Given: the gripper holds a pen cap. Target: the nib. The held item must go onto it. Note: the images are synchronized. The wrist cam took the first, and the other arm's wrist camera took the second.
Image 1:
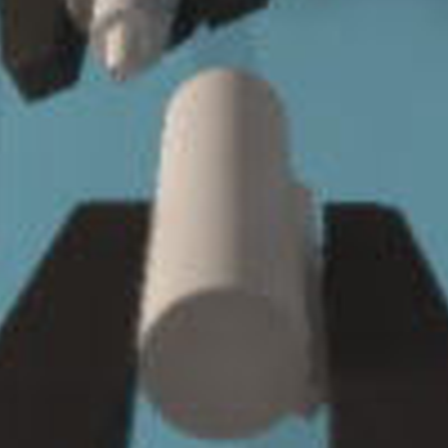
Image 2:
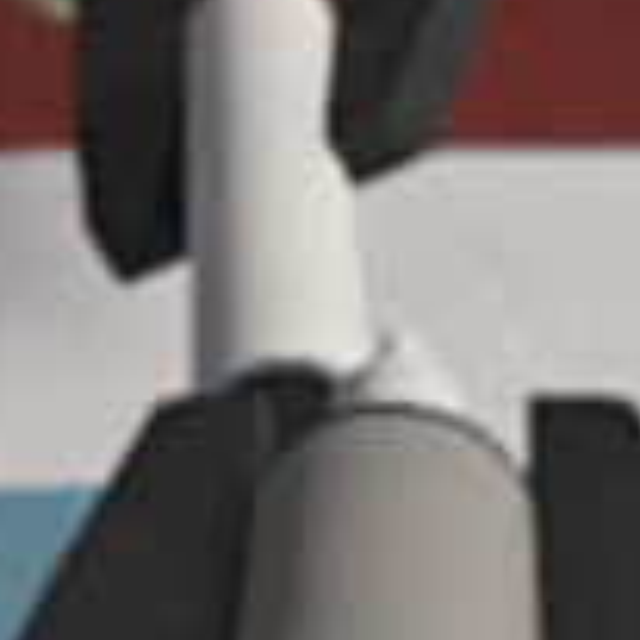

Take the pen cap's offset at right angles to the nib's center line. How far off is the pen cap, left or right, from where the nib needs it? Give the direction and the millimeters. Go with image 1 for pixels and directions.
11.7 mm right
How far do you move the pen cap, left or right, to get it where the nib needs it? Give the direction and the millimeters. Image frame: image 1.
11.7 mm left
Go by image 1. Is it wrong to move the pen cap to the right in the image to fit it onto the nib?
Yes
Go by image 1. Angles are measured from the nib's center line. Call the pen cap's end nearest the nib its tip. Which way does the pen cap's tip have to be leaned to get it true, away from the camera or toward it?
Toward
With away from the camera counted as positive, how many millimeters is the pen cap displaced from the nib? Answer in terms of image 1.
2.6 mm
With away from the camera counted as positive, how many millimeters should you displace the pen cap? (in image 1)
-2.6 mm
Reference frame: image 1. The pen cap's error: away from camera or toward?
Away from the camera.
